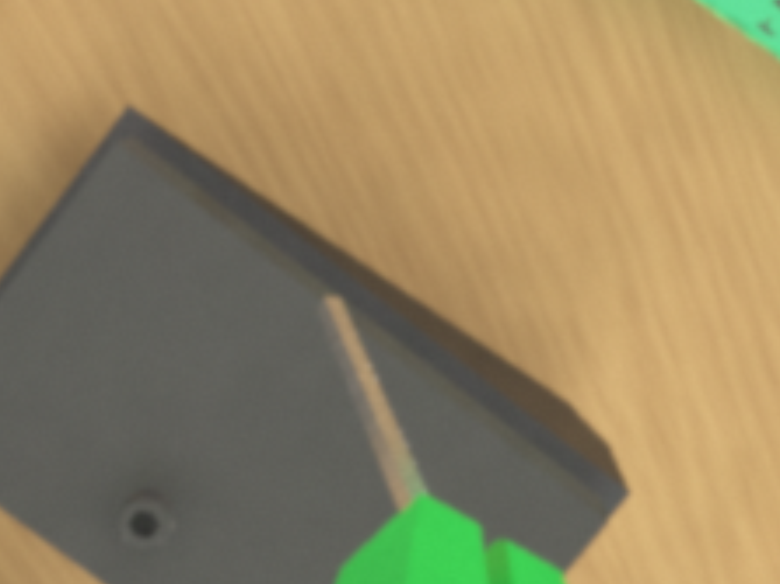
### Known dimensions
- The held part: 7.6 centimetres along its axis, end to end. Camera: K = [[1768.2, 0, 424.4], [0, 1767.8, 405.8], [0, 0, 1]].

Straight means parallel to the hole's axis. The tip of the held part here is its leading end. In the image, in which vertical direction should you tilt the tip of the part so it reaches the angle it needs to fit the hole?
Down
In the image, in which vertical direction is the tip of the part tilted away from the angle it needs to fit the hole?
Up
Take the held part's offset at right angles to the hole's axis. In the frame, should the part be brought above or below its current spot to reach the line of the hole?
Below
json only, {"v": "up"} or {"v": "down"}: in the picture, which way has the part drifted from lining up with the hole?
{"v": "up"}
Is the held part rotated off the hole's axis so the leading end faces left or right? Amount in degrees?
left, 12°
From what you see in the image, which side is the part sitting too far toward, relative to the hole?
The right
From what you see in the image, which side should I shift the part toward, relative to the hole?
The left
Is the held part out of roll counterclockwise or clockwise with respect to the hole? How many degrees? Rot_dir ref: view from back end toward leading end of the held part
Hard to tell from this view: somewhere between 8° clockwise and 23° counterclockwise. I'd look again from closer, or from another side.
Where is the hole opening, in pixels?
[143, 524]
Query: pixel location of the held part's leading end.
[330, 307]
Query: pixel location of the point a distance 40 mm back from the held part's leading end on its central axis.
[407, 487]
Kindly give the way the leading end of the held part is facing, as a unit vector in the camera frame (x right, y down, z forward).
[-0.21, -0.43, 0.88]
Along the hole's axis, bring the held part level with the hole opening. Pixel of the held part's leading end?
[333, 300]
